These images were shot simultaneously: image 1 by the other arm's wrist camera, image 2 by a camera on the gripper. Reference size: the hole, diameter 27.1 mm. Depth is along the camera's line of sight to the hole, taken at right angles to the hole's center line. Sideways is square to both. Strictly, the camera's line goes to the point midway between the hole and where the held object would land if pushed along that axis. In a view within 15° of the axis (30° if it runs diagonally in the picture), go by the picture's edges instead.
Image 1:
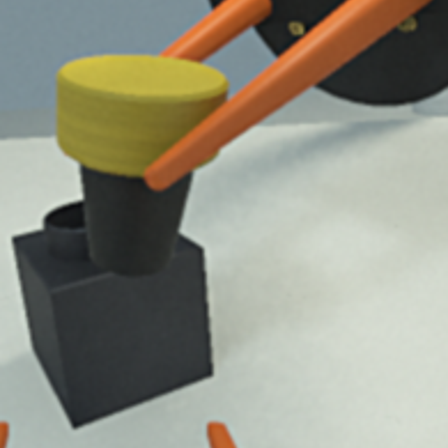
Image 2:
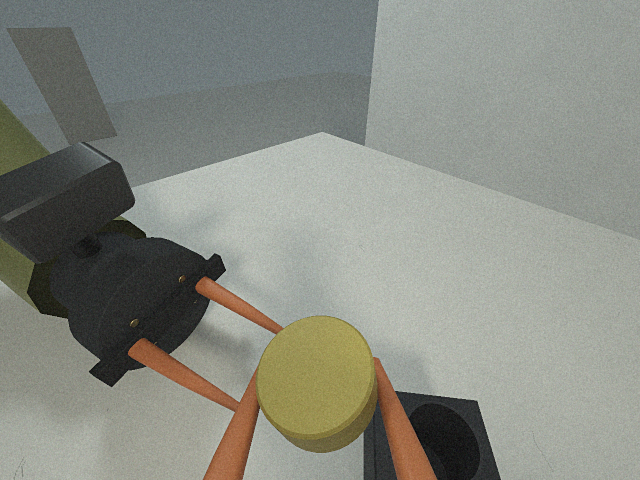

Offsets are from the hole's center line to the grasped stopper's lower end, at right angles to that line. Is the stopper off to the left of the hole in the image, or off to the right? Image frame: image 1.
It's off to the right.
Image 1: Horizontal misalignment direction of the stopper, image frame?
right
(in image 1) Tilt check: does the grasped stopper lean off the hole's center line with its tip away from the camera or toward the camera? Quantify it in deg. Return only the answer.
away, 9 degrees
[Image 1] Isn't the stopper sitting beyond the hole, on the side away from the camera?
No
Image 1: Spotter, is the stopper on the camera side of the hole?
Yes
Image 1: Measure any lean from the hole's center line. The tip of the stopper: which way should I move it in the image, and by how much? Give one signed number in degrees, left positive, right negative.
-9°
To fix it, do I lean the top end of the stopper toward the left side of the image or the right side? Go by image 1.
Left side
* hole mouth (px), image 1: [87, 212]
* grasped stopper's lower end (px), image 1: [131, 252]
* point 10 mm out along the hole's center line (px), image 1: [83, 183]
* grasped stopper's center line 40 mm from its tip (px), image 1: [141, 96]
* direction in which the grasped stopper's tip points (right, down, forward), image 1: [-0.04, 0.90, 0.44]
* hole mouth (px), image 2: [442, 440]
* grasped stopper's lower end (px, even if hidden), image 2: [336, 414]
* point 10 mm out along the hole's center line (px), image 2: [449, 430]
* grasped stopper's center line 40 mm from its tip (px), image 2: [316, 373]
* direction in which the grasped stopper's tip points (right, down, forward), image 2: [0.20, 0.73, 0.66]
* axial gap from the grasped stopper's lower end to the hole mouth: 2 mm
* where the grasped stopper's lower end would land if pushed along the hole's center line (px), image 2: [336, 417]
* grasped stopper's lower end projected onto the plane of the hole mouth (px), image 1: [132, 261]
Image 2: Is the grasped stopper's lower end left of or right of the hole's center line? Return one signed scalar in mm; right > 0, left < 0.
-39
